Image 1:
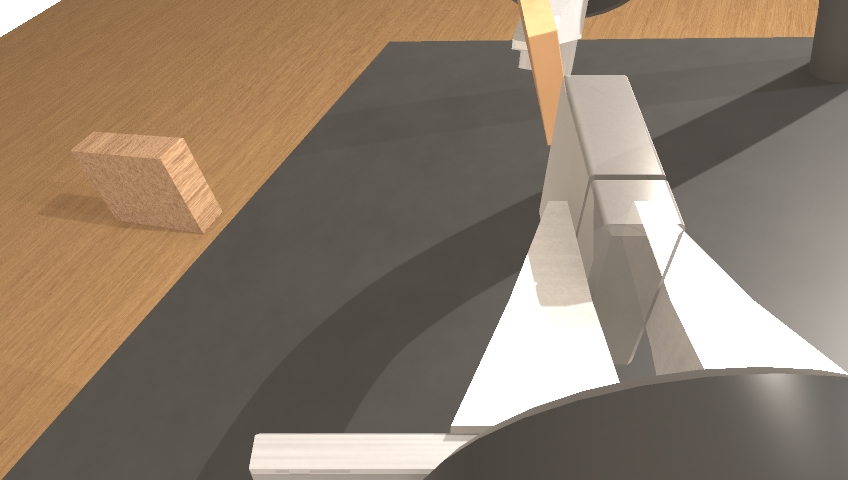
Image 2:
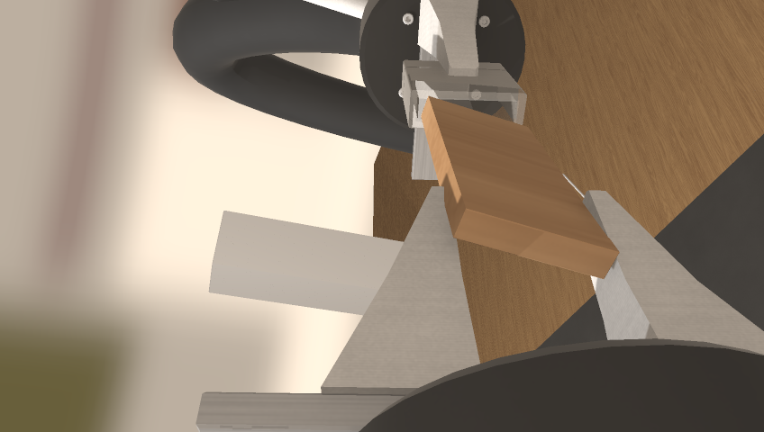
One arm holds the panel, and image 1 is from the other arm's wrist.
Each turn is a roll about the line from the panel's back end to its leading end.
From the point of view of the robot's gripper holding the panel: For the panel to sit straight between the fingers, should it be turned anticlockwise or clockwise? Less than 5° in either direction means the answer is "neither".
Anticlockwise
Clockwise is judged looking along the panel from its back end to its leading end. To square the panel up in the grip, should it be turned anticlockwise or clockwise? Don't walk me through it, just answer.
Anticlockwise
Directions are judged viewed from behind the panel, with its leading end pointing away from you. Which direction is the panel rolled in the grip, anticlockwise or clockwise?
Clockwise
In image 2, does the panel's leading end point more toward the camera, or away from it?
Away
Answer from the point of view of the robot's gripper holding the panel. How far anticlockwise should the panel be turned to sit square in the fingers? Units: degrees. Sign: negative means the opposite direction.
16
